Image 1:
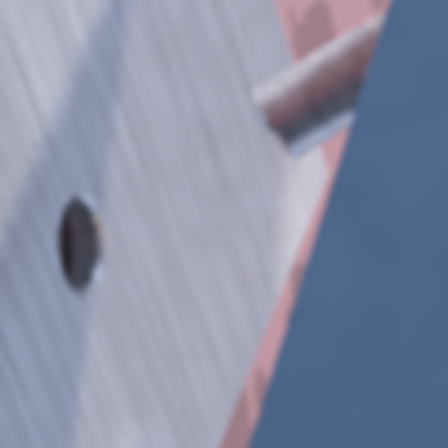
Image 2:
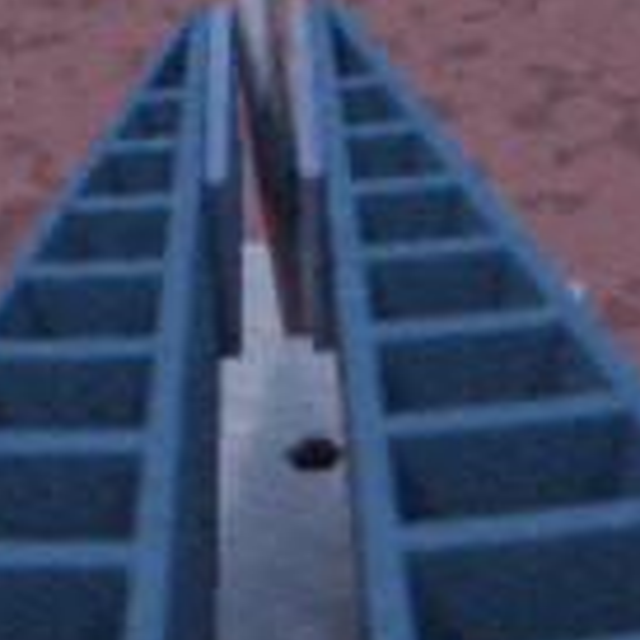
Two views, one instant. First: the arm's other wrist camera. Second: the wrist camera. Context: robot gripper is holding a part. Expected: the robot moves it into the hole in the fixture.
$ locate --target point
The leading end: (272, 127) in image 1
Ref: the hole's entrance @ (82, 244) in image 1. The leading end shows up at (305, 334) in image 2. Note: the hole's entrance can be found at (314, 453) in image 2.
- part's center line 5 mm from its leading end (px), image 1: (348, 79)
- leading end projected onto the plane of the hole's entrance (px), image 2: (310, 410)
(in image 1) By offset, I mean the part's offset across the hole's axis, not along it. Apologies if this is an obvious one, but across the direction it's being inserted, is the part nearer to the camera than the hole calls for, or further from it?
further
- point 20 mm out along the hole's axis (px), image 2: (303, 292)
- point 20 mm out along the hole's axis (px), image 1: (428, 218)
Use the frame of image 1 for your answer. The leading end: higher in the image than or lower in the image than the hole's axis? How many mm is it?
higher, 5.7 mm
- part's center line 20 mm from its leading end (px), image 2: (272, 136)
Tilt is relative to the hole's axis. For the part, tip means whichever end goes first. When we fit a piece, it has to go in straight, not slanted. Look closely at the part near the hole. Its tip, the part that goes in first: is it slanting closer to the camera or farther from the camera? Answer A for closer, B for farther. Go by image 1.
A
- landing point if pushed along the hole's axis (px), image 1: (105, 140)
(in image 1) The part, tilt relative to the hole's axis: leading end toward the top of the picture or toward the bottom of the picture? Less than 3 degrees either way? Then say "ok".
down
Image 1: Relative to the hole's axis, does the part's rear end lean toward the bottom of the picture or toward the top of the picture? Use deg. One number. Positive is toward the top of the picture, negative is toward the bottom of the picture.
+28
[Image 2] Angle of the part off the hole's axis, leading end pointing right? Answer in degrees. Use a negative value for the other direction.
+5
